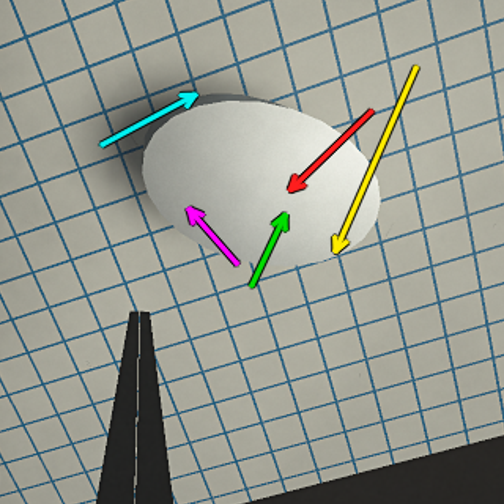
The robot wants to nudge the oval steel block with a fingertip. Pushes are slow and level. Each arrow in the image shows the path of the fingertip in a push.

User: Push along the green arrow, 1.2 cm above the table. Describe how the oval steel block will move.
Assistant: It slides, and turns counterclockwise by about 15° (seen from above).
